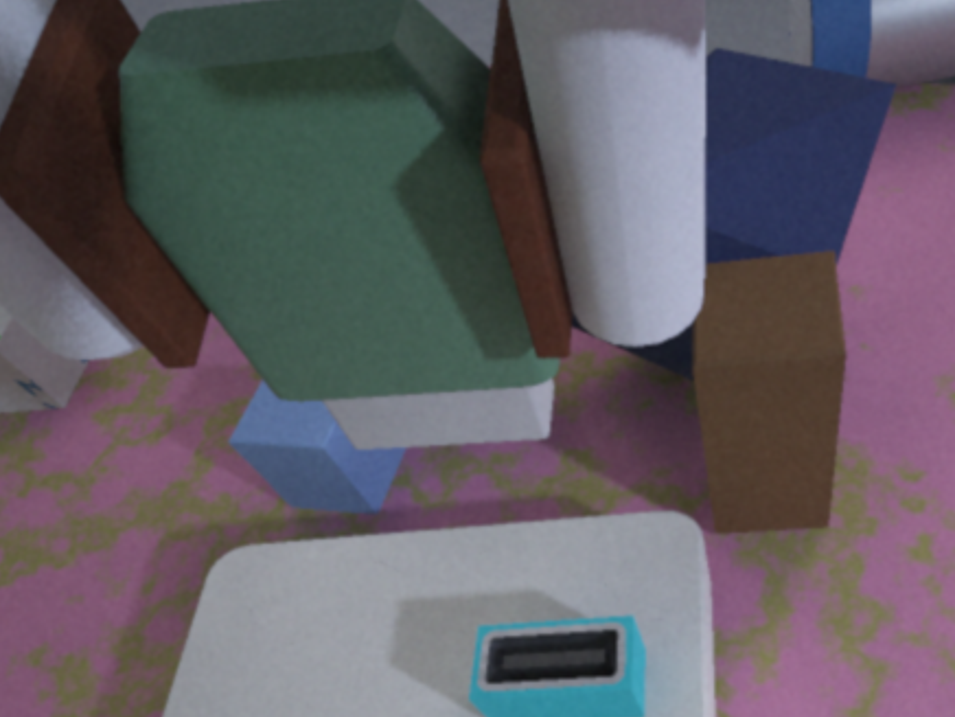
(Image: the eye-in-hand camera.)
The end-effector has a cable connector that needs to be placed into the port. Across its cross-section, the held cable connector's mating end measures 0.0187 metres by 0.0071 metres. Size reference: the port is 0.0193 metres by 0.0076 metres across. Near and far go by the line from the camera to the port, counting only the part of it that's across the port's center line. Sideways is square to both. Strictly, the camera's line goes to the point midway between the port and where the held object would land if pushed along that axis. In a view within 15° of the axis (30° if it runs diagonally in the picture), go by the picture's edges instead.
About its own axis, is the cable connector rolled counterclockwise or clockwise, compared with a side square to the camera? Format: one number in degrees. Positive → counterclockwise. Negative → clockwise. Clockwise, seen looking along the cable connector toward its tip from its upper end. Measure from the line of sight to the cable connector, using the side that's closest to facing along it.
-27
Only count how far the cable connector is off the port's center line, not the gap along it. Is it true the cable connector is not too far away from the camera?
No
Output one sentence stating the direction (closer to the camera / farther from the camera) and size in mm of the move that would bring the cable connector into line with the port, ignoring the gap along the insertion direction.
Move it 4 mm closer to the camera.
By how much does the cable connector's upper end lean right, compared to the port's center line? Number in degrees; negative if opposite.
2
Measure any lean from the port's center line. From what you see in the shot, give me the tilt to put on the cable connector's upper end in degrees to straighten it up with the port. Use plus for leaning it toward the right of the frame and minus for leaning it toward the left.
-2°
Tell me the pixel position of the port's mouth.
[551, 656]
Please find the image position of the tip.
[455, 417]
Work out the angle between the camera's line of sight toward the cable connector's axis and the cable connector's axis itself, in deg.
48°
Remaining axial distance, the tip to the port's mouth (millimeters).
42 mm
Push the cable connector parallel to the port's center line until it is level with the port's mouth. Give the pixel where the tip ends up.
[568, 623]
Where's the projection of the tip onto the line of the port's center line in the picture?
[427, 463]
